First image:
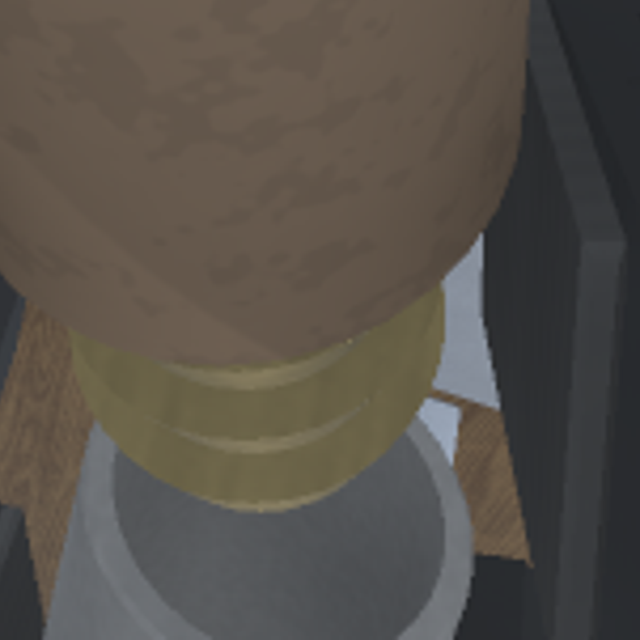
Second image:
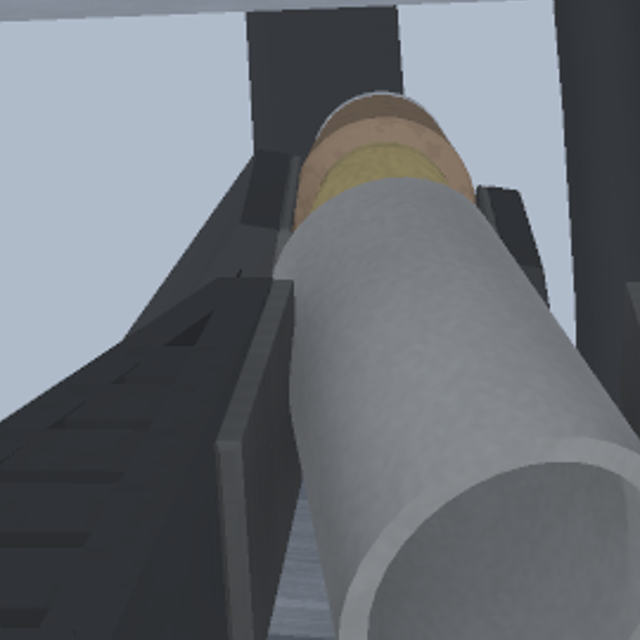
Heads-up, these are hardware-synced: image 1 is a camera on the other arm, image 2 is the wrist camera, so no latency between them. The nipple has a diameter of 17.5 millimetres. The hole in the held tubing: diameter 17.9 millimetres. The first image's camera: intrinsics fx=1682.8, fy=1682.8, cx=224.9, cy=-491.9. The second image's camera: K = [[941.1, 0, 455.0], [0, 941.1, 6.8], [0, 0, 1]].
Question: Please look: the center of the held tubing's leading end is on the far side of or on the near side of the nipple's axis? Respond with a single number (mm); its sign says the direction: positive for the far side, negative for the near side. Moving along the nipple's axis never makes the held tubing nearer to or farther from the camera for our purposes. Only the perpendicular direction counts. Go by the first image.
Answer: 0.0
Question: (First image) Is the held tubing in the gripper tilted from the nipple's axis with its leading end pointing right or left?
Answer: right
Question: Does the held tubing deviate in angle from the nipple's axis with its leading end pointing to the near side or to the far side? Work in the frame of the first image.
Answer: far side
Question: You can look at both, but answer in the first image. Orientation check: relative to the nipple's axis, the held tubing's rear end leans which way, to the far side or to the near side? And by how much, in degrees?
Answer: near side, 13 degrees
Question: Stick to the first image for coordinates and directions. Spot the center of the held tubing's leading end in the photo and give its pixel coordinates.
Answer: (279, 494)
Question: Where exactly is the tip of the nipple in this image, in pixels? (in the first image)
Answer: (262, 361)
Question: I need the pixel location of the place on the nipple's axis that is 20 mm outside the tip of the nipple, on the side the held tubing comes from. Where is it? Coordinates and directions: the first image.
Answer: (284, 552)
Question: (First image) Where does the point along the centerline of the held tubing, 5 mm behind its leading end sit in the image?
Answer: (260, 561)
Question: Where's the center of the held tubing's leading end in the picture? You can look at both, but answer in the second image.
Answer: (388, 283)
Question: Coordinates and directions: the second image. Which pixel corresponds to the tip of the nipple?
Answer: (386, 249)
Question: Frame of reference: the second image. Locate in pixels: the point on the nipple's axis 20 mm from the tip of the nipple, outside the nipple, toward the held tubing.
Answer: (389, 305)
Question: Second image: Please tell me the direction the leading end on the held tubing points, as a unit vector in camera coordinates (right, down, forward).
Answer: [-0.29, -0.26, 0.92]
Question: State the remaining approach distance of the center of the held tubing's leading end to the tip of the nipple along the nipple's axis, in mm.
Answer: 13.5 mm
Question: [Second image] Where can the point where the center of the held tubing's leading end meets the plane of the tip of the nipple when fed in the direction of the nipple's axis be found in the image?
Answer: (385, 249)
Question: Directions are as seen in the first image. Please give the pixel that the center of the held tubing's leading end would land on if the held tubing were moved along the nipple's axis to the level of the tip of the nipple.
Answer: (264, 360)
